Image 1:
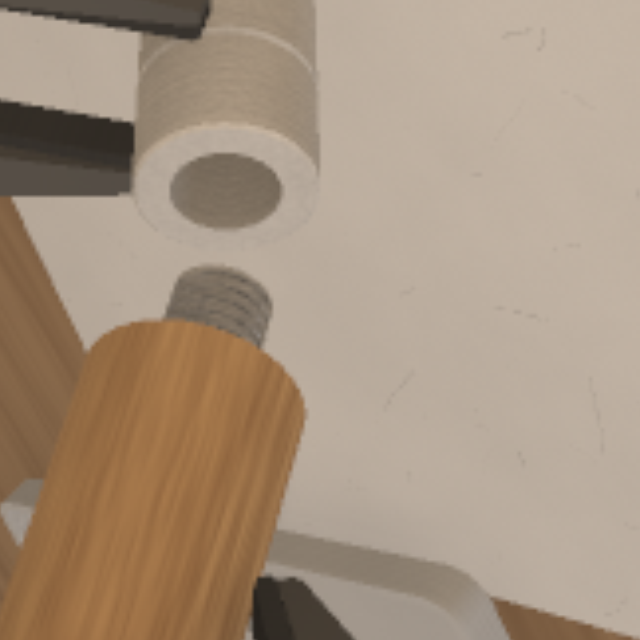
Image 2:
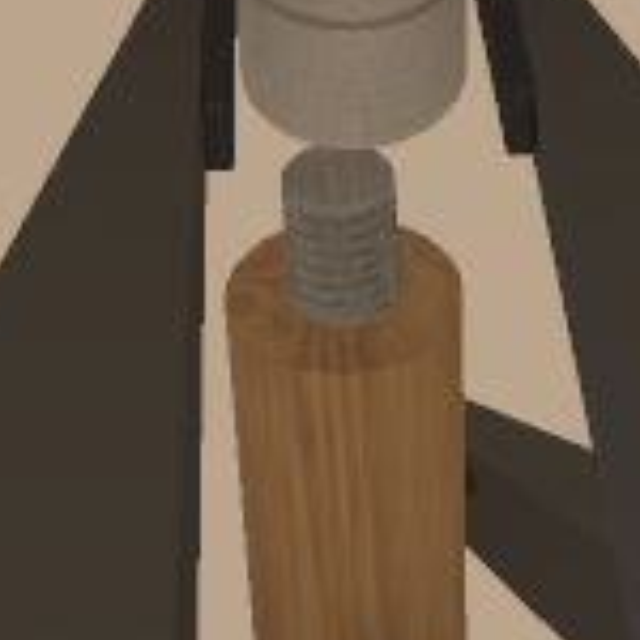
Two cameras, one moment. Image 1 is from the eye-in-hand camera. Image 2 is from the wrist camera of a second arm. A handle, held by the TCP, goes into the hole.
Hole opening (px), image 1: (225, 192)
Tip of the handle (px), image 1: (223, 297)
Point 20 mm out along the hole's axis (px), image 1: (223, 349)
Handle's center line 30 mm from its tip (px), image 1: (143, 555)
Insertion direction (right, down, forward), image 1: [0.05, -0.74, 0.67]
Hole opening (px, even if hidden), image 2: (353, 66)
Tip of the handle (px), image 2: (337, 173)
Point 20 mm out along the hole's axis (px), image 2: (357, 233)
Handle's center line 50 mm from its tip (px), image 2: (359, 633)
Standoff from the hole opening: 12 mm
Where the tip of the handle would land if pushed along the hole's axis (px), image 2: (334, 68)
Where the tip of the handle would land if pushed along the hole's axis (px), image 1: (225, 202)
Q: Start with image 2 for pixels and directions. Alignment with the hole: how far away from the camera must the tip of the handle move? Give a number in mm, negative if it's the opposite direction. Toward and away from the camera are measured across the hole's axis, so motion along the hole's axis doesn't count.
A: 0
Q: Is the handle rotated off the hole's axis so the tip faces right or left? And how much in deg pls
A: Left, 1°
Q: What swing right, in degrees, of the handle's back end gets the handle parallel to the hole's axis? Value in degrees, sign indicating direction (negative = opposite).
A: -1
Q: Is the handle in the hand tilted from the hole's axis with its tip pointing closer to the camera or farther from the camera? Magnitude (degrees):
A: Farther, 13°
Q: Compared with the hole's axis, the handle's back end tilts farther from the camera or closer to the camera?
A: Closer
